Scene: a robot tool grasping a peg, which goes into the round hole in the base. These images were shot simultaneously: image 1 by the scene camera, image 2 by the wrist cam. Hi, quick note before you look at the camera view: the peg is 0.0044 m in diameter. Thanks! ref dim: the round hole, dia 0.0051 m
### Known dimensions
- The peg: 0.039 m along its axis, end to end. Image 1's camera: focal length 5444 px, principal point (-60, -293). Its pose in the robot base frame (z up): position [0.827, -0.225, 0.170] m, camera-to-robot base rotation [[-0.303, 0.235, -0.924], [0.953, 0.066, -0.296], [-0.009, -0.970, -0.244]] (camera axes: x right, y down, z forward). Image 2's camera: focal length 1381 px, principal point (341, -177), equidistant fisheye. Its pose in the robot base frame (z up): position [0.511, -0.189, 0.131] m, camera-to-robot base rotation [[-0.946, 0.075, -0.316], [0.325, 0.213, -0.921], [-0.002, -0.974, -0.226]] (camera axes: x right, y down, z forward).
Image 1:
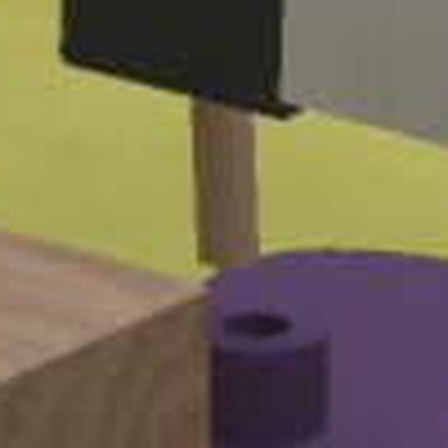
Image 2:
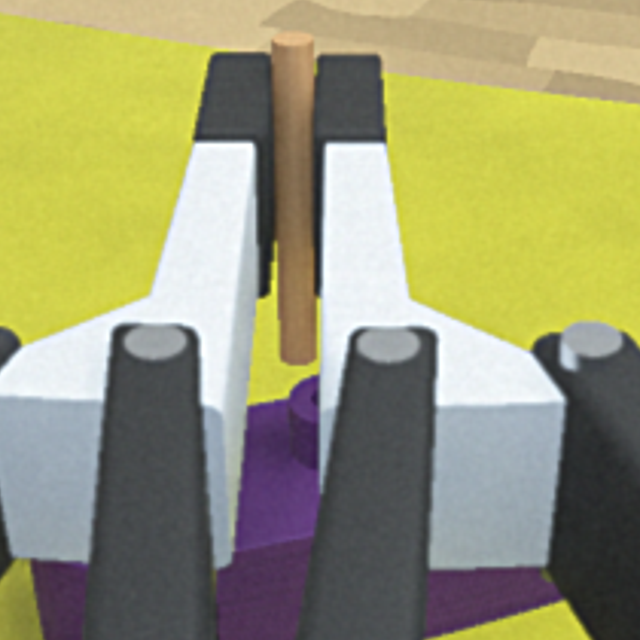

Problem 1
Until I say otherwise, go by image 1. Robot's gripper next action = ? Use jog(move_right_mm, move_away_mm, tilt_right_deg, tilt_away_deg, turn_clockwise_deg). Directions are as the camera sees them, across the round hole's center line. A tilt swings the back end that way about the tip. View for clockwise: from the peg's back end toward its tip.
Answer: jog(2.0, 3.4, 3, -2, 0)
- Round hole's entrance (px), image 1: (256, 324)
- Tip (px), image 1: (228, 258)
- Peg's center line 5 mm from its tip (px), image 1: (225, 191)
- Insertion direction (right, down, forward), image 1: [0.01, 0.97, 0.24]
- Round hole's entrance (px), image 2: (333, 397)
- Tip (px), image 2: (298, 356)
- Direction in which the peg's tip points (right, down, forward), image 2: [0.00, 0.98, 0.17]
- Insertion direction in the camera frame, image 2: [0.00, 0.97, 0.23]
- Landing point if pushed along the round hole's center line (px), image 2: (299, 398)
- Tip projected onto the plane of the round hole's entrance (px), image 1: (228, 341)
